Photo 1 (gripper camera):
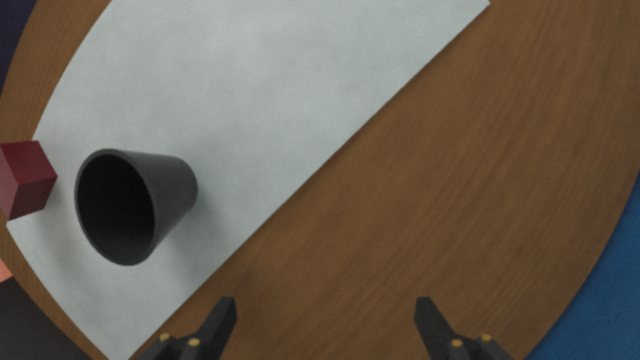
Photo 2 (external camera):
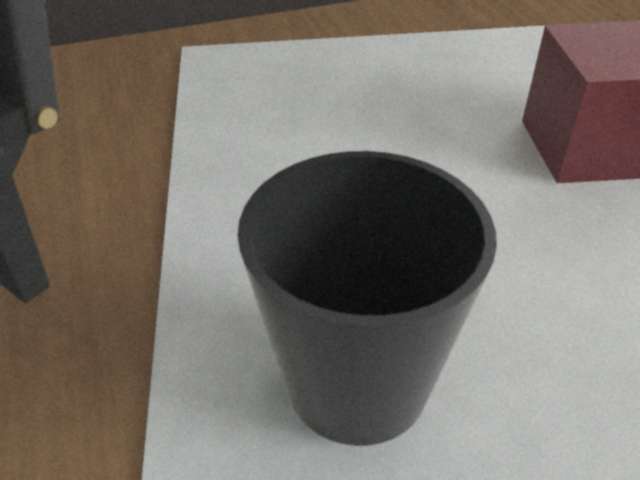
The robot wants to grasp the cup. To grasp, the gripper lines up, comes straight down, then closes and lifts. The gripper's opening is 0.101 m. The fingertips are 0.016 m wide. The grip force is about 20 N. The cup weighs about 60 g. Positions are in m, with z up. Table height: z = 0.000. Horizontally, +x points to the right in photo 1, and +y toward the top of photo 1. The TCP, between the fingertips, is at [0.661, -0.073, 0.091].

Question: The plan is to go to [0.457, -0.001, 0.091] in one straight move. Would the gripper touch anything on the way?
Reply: No
